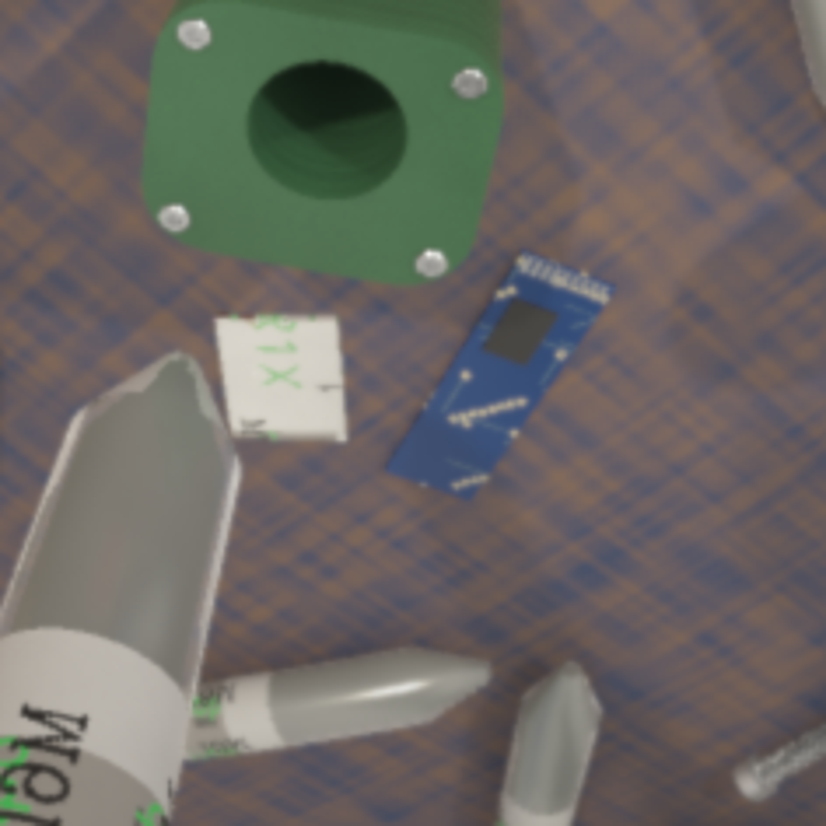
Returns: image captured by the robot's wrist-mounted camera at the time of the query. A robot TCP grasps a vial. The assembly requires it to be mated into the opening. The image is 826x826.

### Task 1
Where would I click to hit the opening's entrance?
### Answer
[326, 132]
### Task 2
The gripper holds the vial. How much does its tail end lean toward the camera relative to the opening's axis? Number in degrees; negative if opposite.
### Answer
4
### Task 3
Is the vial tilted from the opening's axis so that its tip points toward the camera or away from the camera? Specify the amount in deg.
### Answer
4° away
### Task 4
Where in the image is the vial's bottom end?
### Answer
[180, 368]
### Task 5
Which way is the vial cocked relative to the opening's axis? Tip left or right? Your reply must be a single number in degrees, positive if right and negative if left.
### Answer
1
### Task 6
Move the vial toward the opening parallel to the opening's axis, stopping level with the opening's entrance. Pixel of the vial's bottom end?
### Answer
[231, 185]
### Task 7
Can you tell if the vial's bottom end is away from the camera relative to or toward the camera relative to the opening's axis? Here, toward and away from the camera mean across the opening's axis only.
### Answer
away
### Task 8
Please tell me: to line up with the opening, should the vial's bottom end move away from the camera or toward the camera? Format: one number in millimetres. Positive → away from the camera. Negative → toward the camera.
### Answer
-12.6
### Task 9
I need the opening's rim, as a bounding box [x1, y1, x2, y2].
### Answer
[246, 60, 407, 199]
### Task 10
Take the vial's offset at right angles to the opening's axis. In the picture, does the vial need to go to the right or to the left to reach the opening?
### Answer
It needs to go to the right.
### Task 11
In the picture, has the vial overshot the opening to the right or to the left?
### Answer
It has overshot to the left.
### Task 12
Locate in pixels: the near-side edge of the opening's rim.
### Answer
[344, 63]
